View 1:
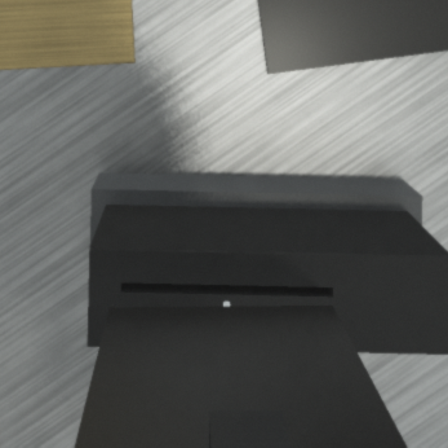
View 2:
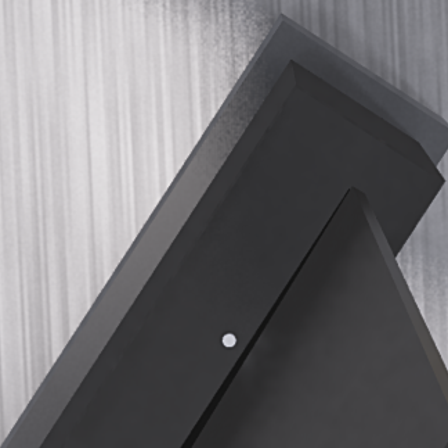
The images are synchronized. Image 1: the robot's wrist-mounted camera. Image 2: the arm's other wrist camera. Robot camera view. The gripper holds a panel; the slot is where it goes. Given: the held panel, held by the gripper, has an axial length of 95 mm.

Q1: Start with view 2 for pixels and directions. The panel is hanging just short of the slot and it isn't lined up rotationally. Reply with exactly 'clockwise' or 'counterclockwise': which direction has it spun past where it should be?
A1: counterclockwise
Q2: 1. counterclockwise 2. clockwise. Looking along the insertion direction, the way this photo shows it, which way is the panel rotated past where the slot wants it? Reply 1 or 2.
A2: 1
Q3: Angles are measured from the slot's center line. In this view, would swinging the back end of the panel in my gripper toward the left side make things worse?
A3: No
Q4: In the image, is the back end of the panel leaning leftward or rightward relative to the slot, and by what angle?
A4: Rightward, 2°
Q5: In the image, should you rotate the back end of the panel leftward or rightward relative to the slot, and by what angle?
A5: Leftward, 2°
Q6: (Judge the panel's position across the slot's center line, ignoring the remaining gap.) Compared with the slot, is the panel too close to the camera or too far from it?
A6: Too close
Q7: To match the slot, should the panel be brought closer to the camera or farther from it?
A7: Farther
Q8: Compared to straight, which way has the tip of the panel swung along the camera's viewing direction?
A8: Toward the camera
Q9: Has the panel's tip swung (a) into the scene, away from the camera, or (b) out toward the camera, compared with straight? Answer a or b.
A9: b
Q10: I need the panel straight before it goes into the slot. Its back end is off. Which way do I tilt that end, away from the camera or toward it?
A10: Toward the camera.
